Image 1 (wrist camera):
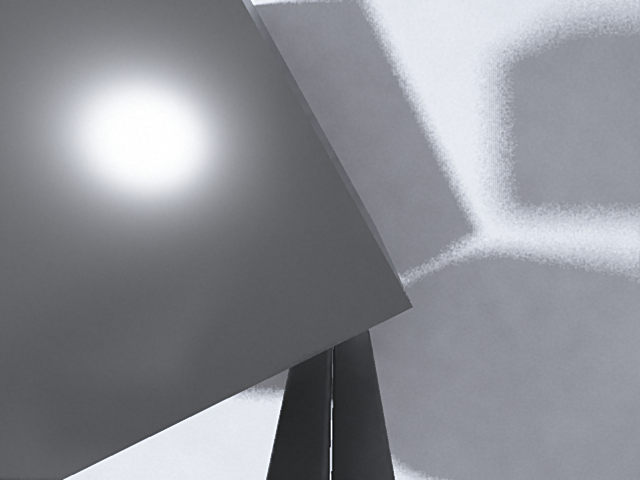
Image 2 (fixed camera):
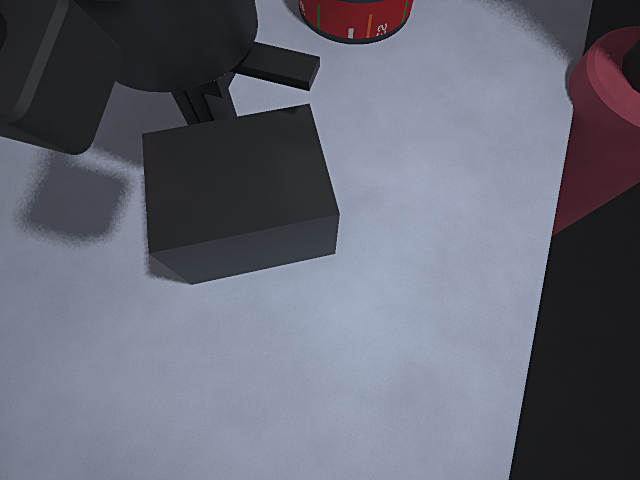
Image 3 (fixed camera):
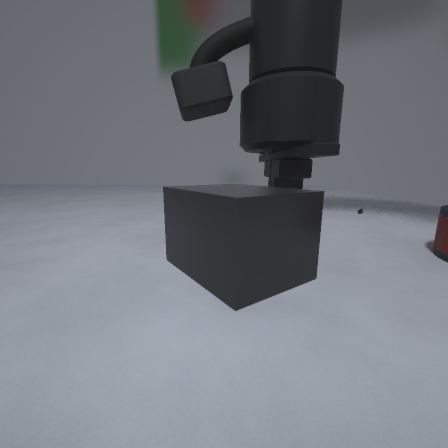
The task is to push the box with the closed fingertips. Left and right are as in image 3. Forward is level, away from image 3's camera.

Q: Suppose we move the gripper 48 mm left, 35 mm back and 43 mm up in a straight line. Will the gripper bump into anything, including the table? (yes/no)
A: yes
